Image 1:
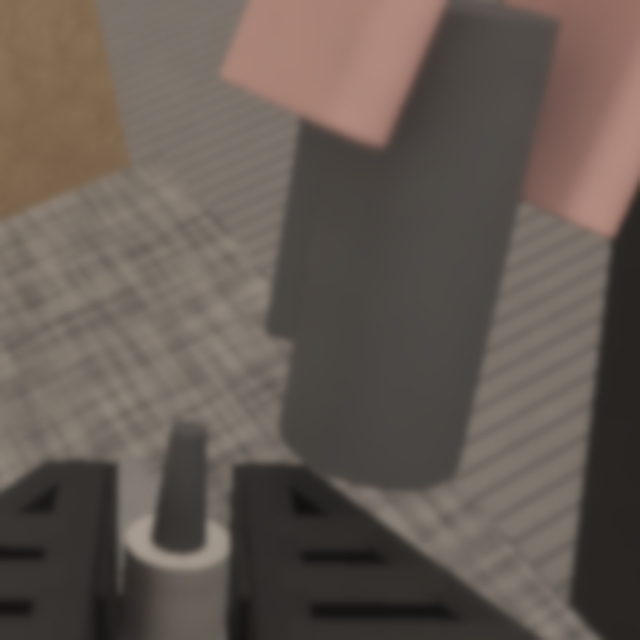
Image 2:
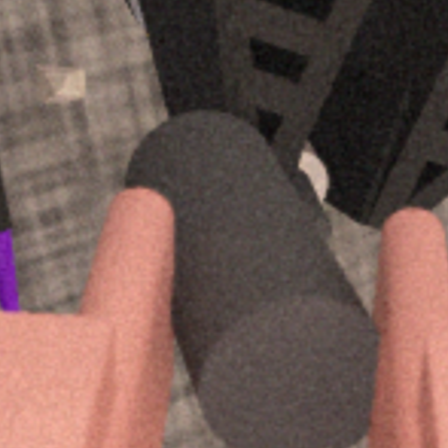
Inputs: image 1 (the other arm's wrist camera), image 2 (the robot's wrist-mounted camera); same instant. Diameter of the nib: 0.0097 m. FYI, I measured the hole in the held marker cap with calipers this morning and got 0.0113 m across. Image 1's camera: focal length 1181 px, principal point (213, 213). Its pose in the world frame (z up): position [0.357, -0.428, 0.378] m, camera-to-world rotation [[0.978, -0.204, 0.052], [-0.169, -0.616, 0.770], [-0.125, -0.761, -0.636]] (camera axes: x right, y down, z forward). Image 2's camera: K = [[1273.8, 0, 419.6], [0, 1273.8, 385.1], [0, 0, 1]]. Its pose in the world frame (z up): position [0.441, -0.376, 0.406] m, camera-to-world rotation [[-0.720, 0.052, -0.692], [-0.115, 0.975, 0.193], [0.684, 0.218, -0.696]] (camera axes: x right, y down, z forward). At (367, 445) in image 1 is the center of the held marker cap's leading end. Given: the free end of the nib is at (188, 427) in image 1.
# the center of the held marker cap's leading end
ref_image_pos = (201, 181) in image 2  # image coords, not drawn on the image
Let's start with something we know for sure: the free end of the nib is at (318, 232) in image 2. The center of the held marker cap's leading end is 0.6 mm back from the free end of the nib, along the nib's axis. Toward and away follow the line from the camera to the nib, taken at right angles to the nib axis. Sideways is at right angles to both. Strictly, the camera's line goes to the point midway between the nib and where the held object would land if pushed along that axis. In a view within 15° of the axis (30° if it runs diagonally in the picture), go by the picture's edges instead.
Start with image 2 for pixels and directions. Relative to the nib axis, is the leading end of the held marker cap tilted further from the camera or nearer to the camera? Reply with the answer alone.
further
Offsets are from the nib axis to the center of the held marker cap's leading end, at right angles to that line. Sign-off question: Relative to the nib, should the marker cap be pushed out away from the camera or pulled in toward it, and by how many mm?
Out away from the camera, 12.3 mm
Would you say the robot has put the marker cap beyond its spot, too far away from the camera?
No
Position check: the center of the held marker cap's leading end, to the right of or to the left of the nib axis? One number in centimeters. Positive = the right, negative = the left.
-0.75
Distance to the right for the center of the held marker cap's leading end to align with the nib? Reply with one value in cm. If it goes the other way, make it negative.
0.75
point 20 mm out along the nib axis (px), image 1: (210, 189)
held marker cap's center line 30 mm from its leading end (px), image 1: (442, 75)
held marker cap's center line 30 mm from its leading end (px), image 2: (278, 344)
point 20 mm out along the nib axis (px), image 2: (386, 338)
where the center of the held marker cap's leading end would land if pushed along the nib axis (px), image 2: (200, 178)
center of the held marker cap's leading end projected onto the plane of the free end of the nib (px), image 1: (366, 451)
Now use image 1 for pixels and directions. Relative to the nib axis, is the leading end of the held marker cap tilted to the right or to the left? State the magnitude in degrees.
left, 3°
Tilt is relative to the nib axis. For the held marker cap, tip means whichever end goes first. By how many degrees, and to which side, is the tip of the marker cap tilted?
3° to the left
